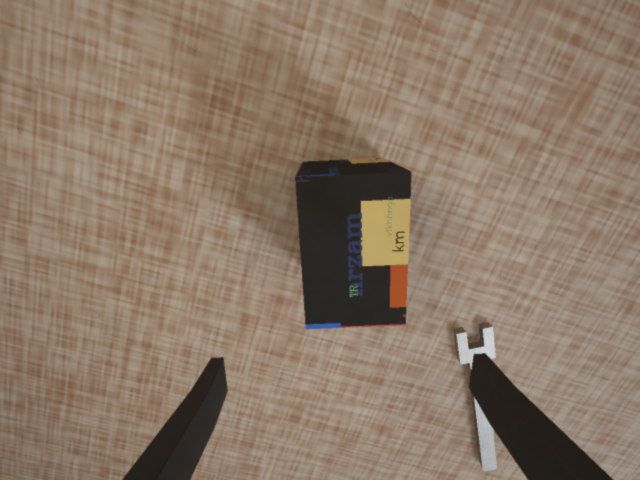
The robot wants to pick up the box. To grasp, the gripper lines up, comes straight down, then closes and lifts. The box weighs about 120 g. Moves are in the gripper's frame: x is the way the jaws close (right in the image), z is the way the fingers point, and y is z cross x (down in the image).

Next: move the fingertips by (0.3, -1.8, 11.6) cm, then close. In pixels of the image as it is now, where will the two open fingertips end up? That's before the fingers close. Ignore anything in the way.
(269, 246) and (411, 243)

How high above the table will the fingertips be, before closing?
2.5 cm

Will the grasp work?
Yes
